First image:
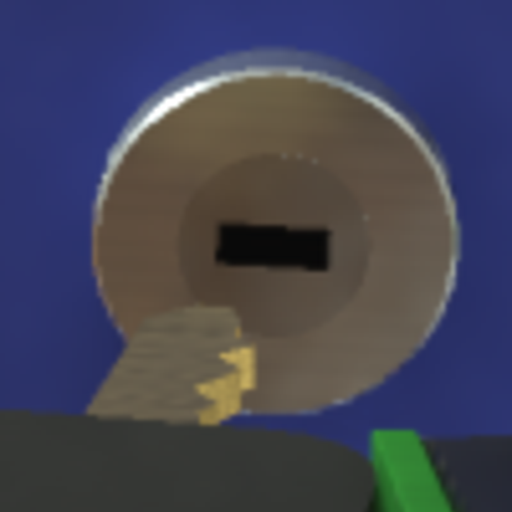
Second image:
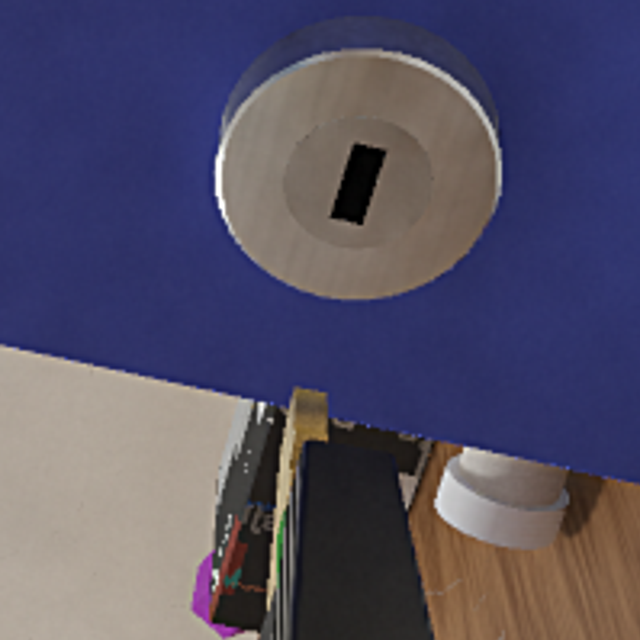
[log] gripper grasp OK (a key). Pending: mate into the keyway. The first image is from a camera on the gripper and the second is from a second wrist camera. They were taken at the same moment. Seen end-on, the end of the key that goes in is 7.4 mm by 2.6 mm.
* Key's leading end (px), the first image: (213, 326)
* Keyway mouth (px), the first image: (273, 246)
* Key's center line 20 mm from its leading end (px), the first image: (152, 435)
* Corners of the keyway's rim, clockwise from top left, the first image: (217, 221), (331, 229), (328, 271), (215, 264)
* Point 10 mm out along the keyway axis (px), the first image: (270, 289)
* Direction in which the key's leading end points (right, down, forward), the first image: [0.27, -0.29, 0.92]
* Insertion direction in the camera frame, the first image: [0.14, -0.30, 0.94]
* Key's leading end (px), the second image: (307, 399)
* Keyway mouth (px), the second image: (357, 184)
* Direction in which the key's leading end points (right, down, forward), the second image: [0.09, -0.82, 0.56]
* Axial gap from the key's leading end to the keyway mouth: 28 mm
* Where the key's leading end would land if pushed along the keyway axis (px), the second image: (316, 208)
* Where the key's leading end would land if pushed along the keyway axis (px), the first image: (228, 203)
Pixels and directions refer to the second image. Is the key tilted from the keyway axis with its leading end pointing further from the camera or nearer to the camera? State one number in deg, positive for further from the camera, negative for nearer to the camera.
-8
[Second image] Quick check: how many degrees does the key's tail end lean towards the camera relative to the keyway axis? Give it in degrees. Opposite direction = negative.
-8
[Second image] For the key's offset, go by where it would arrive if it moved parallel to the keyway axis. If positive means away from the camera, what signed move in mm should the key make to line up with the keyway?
-3 mm
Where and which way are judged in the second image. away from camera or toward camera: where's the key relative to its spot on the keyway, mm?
away from camera, 3 mm
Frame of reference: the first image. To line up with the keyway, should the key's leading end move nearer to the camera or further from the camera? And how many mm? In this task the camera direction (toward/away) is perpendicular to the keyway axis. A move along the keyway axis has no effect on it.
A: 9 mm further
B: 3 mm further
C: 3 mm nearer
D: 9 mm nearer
B
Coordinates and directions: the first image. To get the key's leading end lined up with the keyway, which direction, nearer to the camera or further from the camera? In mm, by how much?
Further, 3 mm
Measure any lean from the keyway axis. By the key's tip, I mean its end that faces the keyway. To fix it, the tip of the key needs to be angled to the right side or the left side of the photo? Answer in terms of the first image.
It needs to be angled to the left side.
